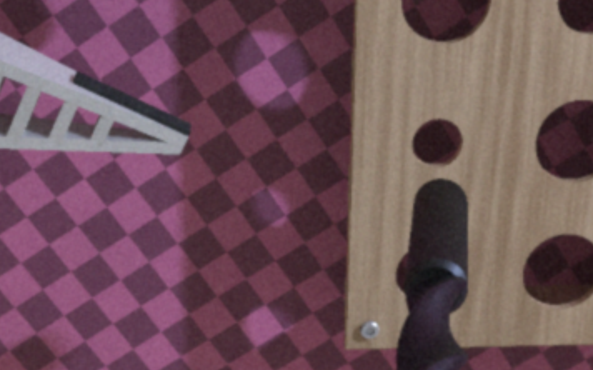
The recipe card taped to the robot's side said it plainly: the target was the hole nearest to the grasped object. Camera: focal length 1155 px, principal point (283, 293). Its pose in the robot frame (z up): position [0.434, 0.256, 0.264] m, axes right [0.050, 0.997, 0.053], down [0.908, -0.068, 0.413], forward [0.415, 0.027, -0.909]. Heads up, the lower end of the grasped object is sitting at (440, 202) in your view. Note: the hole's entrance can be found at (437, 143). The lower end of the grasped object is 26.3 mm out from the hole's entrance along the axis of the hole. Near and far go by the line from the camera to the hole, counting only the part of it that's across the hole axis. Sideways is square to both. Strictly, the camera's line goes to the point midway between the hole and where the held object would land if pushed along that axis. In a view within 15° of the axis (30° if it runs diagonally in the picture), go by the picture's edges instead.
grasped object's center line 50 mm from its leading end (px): (434, 308)
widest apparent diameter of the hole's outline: 52 px
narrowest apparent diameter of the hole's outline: 48 px
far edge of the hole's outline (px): (448, 164)
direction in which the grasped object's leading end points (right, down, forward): [0.14, -0.41, 0.90]
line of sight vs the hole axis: 20°
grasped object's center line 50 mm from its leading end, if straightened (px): (496, 310)
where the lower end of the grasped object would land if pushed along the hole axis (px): (419, 161)
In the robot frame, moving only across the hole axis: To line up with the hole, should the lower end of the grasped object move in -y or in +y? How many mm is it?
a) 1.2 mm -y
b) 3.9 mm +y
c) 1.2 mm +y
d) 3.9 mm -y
b
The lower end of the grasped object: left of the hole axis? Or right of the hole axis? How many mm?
left, 5.2 mm
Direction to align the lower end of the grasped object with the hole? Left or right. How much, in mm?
right, 5.2 mm
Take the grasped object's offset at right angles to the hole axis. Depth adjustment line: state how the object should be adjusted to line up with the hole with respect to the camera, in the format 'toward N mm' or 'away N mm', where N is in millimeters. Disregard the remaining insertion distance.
toward 1.5 mm
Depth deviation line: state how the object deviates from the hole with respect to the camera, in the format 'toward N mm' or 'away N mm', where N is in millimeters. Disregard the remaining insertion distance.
away 1.5 mm
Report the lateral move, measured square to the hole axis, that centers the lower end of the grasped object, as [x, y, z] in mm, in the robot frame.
[-3.7, 3.9, 0.0]
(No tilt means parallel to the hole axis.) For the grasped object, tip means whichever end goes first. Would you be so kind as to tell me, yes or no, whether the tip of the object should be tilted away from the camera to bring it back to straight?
No
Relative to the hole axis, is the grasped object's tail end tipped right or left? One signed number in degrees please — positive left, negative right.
10
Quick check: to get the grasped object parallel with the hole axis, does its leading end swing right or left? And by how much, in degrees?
left, 10°
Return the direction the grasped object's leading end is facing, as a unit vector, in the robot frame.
[0.01, 0.19, -0.98]
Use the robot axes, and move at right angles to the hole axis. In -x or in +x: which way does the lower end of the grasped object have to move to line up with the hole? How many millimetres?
-x, 3.7 mm
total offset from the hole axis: 5.4 mm
